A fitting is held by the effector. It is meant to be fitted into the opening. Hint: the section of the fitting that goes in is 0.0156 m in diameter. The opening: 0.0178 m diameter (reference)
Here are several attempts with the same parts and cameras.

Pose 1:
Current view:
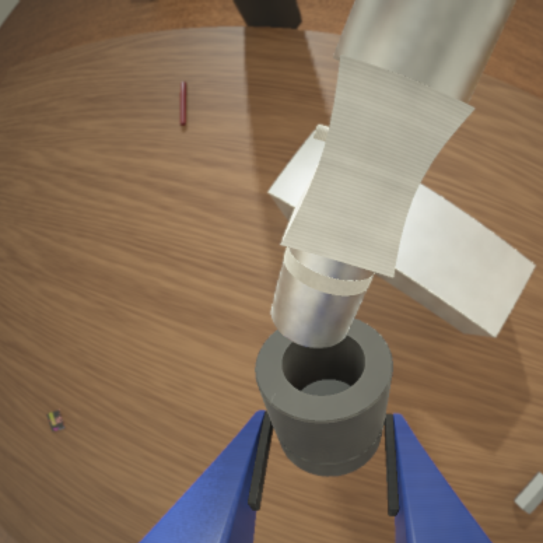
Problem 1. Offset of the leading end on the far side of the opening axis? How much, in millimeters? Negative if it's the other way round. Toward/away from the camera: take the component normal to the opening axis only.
2.5
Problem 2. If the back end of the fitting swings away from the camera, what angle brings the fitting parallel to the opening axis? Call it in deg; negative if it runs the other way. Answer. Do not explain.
-3
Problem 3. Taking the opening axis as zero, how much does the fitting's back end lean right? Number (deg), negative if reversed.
19
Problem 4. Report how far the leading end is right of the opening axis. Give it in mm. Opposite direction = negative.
-2.0
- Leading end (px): (309, 320)
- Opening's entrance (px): (323, 360)
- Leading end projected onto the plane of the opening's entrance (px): (313, 352)

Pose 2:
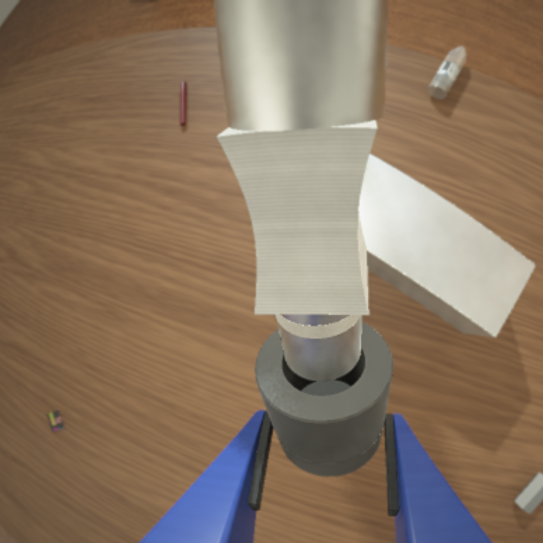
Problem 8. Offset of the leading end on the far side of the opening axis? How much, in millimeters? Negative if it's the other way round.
0.0
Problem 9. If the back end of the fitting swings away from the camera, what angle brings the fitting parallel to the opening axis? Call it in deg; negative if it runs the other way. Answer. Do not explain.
0
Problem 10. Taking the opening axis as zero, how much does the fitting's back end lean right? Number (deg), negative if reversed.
0
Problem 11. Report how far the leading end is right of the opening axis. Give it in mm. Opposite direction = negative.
0.0
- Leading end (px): (322, 351)
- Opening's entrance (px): (323, 360)
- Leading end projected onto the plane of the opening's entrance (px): (323, 360)
